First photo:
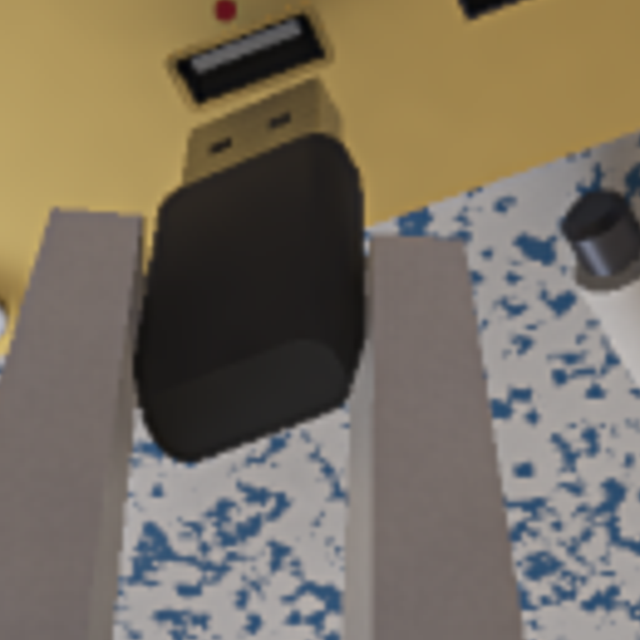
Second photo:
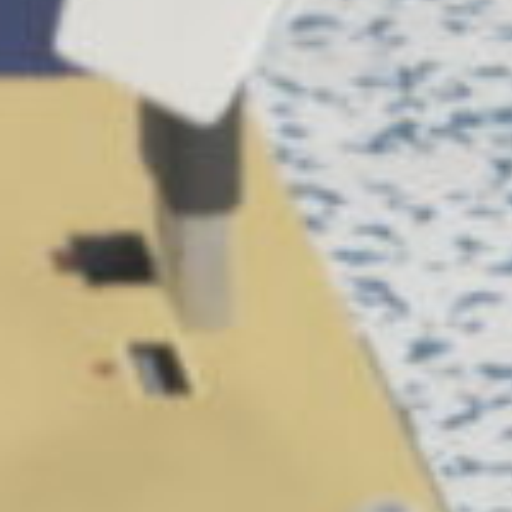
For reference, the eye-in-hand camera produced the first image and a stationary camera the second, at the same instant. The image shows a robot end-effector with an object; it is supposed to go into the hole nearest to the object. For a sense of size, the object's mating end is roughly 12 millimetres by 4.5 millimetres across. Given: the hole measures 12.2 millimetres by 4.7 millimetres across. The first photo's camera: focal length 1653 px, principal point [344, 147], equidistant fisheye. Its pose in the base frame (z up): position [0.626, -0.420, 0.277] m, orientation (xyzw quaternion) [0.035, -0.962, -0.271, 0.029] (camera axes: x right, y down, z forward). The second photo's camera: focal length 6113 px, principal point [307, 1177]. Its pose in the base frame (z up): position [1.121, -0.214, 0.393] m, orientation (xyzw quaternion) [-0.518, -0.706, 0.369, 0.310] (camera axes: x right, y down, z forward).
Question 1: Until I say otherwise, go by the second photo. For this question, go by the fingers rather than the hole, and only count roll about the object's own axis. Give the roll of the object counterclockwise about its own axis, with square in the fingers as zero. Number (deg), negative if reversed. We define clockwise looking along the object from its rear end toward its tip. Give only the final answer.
31
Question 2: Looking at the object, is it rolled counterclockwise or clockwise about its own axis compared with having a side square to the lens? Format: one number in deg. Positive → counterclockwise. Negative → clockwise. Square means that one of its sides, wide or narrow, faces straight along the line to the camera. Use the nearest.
13
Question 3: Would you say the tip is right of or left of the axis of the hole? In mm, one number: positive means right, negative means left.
2.9
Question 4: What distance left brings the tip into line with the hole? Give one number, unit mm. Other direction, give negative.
2.9
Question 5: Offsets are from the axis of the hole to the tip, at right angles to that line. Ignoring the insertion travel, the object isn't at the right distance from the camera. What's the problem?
It's too far from the camera.
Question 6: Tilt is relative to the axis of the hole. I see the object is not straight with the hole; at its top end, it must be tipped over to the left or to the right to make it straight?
It must be tipped to the right.
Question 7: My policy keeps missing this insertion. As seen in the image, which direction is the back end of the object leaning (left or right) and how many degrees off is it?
Left, 4 degrees
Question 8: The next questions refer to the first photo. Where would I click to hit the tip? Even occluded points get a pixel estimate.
[264, 123]
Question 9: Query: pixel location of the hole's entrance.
[250, 59]
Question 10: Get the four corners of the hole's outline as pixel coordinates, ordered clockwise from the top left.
[172, 61], [305, 10], [327, 56], [196, 106]
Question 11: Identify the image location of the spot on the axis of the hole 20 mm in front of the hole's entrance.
[246, 187]
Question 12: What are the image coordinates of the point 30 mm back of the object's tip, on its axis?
[250, 330]
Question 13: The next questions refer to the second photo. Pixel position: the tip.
[194, 305]
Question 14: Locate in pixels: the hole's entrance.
[159, 368]
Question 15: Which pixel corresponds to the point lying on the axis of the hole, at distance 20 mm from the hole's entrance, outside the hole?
[169, 166]
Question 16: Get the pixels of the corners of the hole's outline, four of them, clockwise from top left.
[123, 341], [173, 340], [196, 396], [145, 398]
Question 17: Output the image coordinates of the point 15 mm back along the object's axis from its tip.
[190, 153]
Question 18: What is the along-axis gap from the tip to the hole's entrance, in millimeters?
6.2 mm
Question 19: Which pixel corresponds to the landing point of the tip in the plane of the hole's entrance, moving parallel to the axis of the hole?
[190, 367]
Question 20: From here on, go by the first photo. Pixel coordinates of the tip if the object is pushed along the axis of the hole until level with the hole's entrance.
[265, 86]
